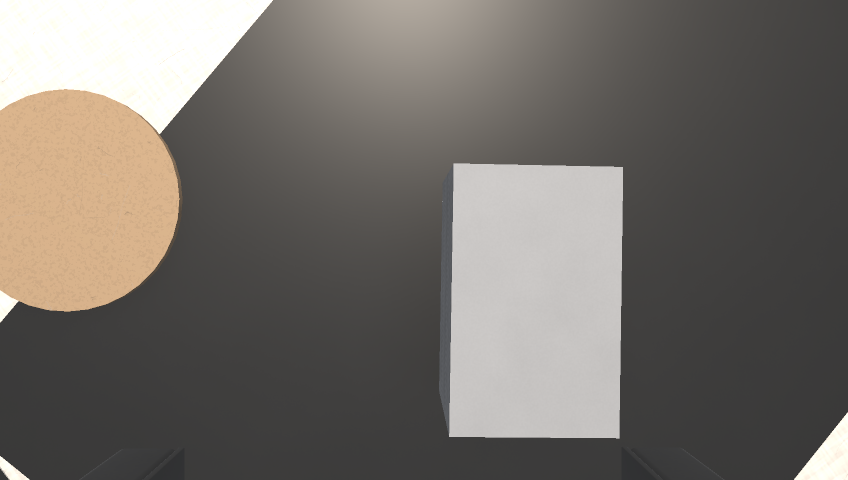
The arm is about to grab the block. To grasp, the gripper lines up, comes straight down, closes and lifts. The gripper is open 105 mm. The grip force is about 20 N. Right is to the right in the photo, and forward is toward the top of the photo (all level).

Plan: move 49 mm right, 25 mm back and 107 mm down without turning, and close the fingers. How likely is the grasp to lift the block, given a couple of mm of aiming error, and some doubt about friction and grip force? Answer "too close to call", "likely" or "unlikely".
too close to call

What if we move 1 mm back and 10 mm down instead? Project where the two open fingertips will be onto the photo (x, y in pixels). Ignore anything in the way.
(200, 459) and (606, 458)
